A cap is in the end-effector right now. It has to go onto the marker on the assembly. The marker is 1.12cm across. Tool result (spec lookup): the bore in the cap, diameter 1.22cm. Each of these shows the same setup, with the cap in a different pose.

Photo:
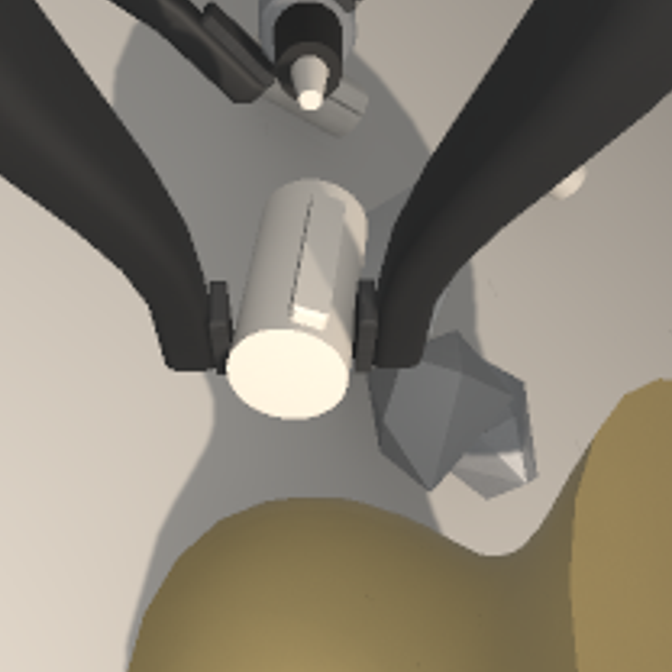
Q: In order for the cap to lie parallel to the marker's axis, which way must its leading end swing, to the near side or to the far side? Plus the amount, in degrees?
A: Near side, 1 degree

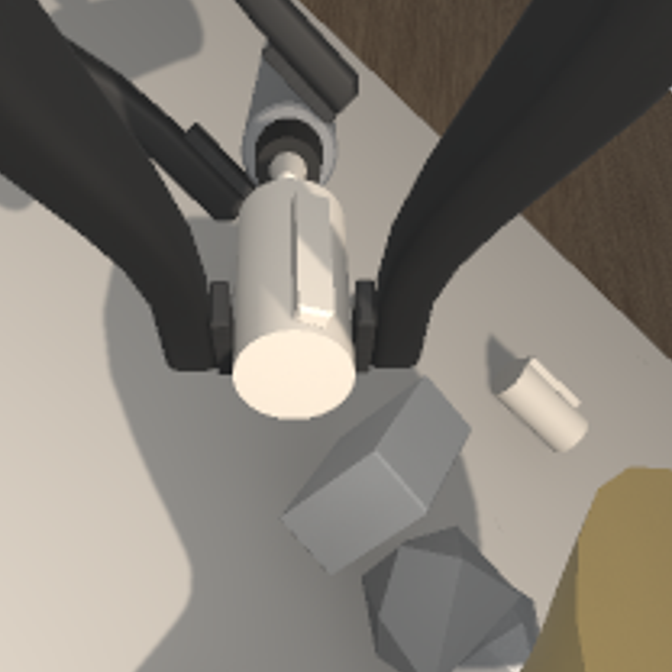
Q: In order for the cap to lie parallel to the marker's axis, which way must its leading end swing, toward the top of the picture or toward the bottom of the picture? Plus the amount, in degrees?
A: Down, 20 degrees

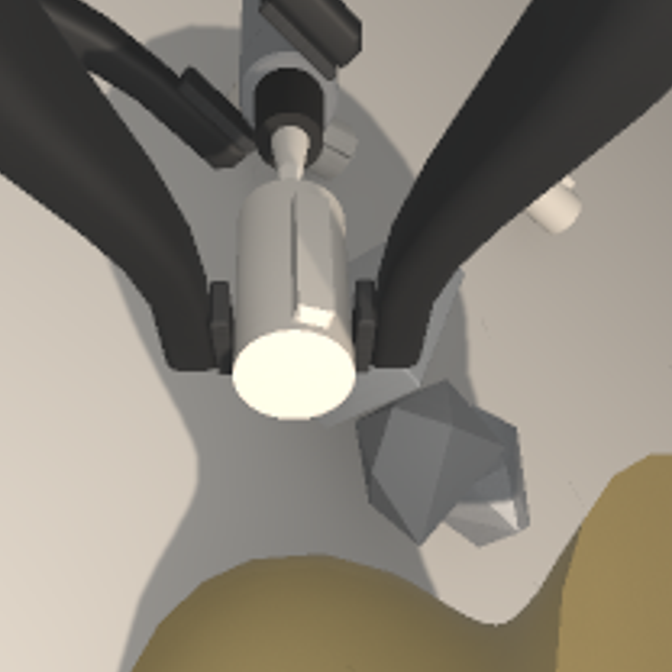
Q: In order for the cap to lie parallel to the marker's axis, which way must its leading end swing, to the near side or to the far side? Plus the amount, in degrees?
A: 0 degrees

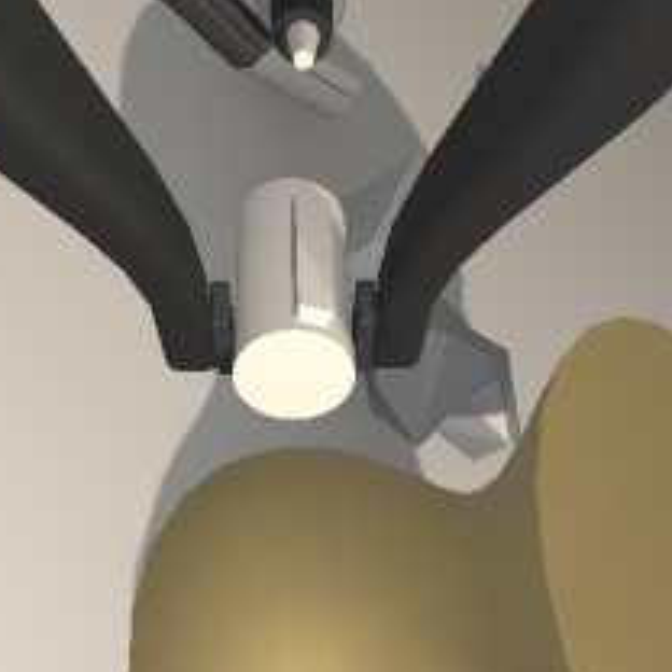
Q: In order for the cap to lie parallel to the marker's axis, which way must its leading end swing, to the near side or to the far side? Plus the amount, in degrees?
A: Far side, 1 degree

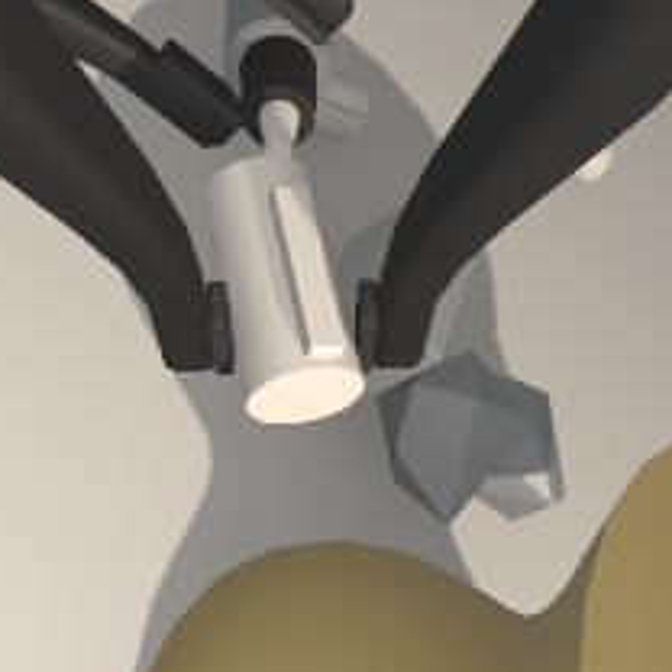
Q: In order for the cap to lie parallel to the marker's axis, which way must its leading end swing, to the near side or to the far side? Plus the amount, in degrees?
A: Far side, 17 degrees

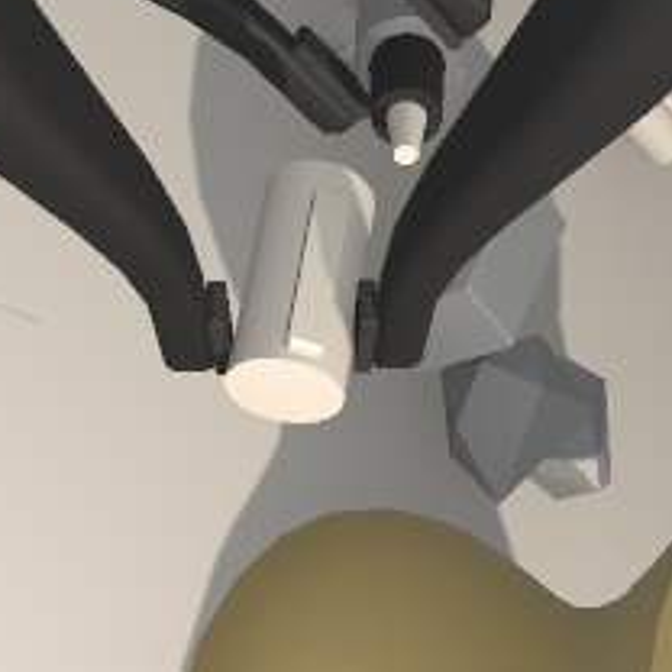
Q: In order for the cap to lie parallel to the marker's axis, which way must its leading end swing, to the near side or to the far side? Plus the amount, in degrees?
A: Far side, 8 degrees

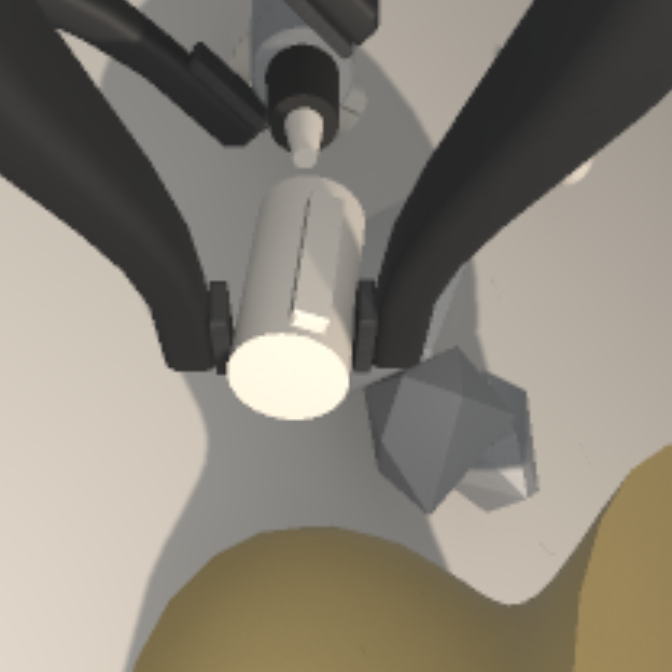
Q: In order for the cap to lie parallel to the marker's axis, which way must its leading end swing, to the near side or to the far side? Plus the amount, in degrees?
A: Near side, 2 degrees

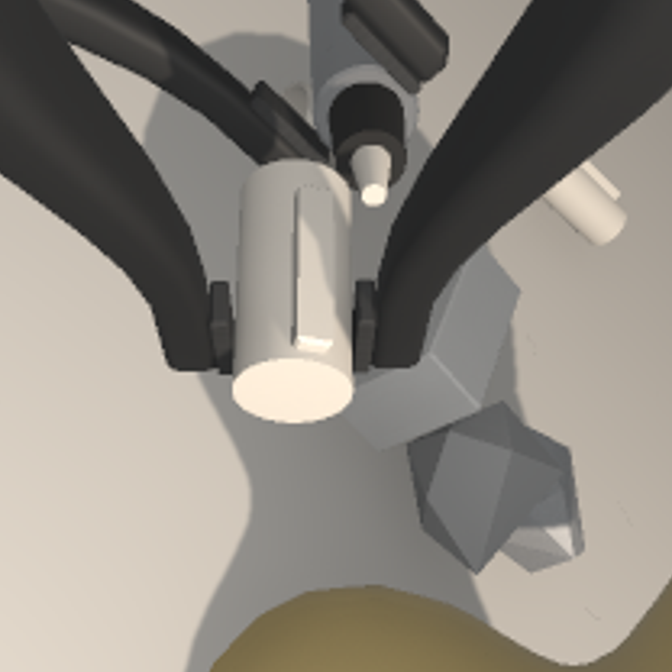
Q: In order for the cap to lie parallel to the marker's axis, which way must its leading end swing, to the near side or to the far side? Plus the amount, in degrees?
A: Far side, 14 degrees
